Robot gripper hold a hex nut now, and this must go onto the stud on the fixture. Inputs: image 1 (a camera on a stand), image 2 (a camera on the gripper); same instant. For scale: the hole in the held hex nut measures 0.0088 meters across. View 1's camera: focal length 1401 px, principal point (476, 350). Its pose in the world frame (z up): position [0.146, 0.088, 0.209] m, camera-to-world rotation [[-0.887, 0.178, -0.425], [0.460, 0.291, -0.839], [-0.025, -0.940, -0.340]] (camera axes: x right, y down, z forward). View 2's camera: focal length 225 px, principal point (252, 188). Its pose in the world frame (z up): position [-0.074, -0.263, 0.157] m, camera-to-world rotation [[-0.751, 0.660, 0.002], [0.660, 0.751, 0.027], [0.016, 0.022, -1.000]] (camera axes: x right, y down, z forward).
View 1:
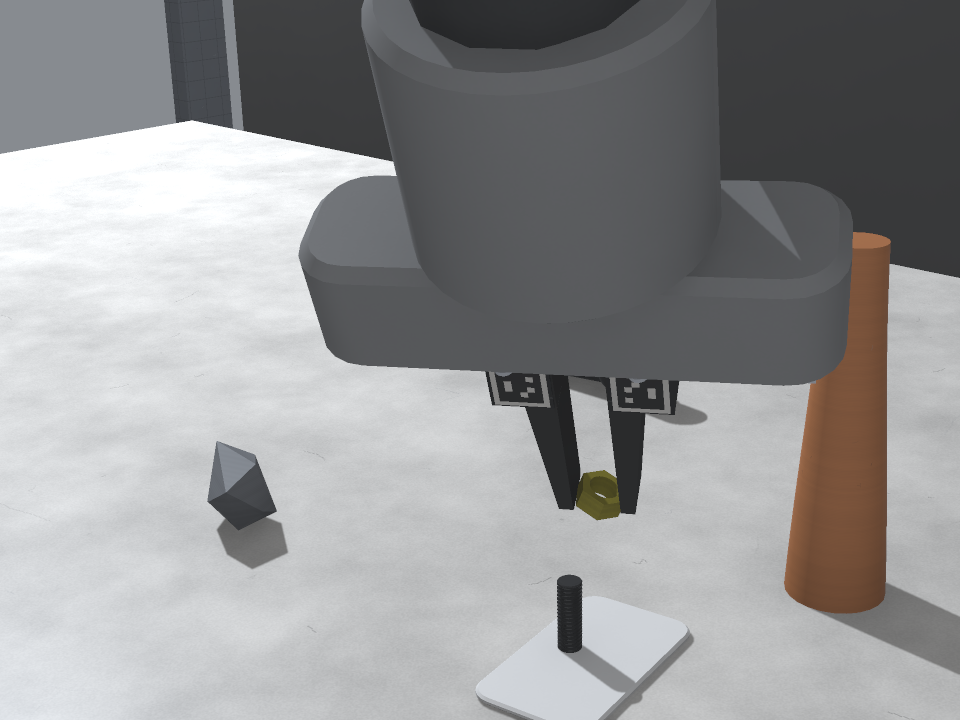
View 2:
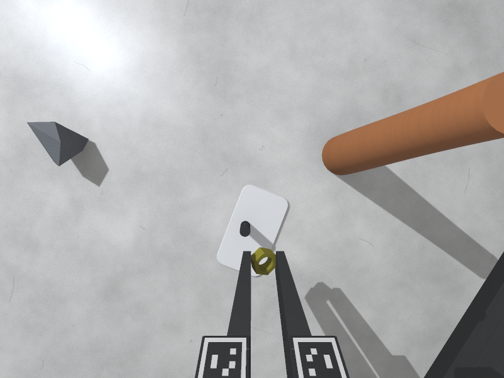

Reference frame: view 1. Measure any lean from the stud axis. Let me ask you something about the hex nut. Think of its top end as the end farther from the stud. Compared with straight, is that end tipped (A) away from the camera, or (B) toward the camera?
B
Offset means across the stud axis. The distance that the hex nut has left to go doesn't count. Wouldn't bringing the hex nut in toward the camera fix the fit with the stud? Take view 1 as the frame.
No
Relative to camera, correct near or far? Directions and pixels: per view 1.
Far
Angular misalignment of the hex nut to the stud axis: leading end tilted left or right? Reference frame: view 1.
Left
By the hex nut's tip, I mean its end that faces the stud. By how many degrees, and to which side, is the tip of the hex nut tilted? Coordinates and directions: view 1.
18° to the left
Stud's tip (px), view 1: (569, 580)
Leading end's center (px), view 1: (596, 503)
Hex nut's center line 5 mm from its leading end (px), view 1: (602, 491)
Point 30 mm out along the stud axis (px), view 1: (569, 491)
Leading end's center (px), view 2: (261, 257)
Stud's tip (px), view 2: (244, 231)
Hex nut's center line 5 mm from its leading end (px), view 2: (264, 262)
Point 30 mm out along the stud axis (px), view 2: (244, 242)
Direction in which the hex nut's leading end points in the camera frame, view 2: [-0.36, -0.25, 0.90]
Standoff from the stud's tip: 31.3 mm
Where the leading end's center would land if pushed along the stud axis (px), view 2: (258, 243)
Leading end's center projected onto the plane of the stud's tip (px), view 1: (596, 597)
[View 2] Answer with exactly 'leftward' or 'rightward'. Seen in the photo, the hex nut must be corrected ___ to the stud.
leftward
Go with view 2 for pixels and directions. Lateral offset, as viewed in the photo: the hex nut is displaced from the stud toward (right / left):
Right
